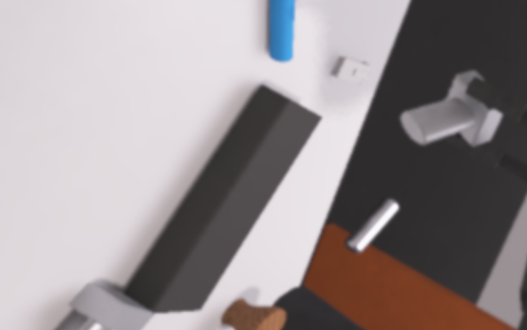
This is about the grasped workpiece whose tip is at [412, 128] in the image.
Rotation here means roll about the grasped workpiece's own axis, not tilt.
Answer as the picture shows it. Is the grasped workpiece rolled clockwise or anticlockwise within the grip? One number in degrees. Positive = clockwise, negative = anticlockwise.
+1
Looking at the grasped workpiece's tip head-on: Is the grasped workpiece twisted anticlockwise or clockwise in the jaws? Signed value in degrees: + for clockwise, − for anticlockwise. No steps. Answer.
+1
